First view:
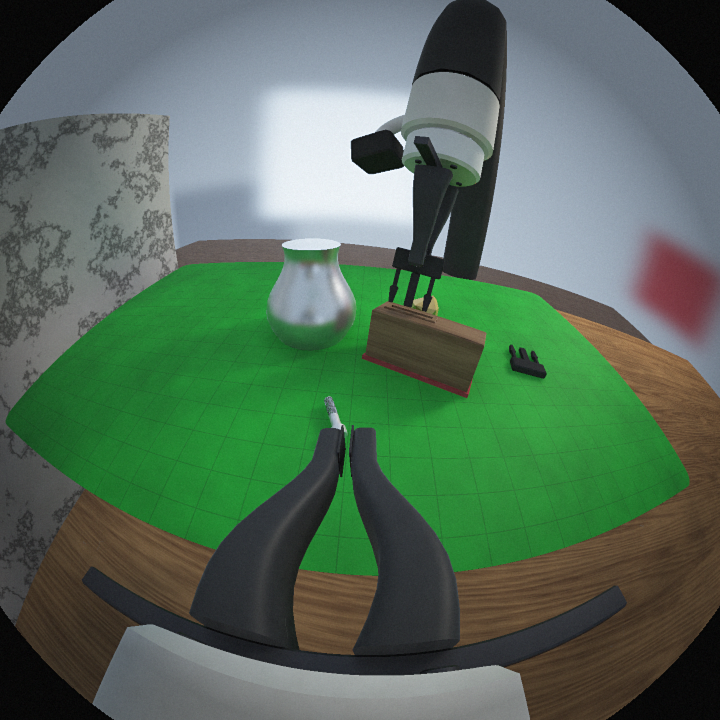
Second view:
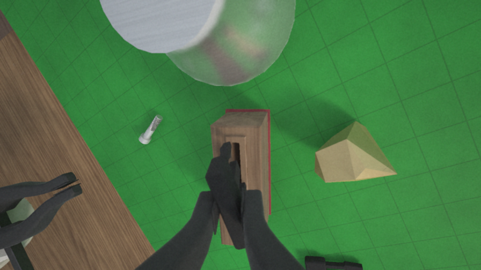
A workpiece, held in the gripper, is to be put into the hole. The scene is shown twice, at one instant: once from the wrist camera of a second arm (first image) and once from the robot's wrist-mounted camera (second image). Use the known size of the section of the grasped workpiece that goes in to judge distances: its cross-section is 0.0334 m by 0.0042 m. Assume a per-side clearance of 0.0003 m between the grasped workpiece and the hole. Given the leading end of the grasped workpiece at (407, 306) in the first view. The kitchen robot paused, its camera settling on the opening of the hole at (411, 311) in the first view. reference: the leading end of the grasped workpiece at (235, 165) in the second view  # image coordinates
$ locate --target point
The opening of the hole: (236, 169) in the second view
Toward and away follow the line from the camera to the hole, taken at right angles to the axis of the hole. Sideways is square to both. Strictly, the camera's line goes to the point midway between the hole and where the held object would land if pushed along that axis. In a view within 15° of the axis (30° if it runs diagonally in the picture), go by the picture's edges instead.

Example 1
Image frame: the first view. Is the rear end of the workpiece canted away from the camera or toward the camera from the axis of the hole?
Away
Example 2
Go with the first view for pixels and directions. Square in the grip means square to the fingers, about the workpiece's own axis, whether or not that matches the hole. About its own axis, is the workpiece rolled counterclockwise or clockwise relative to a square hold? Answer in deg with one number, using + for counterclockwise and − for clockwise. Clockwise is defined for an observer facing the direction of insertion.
15
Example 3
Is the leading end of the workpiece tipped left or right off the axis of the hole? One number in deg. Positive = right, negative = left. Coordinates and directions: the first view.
-3
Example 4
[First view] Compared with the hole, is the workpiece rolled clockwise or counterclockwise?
Counterclockwise
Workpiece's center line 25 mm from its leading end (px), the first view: (415, 274)
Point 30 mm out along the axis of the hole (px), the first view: (419, 273)
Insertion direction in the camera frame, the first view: [-0.12, 0.85, 0.51]
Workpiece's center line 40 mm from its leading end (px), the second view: (229, 210)
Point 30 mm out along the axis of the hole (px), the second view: (222, 198)
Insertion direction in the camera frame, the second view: [0.21, -0.30, 0.93]
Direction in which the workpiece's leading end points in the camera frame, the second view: [0.03, -0.31, 0.95]
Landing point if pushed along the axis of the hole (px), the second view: (236, 163)
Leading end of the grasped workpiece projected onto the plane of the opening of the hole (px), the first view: (406, 310)
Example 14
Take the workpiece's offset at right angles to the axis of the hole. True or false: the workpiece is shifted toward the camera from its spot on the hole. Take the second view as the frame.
True
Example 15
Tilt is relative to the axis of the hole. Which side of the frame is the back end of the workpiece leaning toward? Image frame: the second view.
Right
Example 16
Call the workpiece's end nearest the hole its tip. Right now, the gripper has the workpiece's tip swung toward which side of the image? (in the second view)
Left
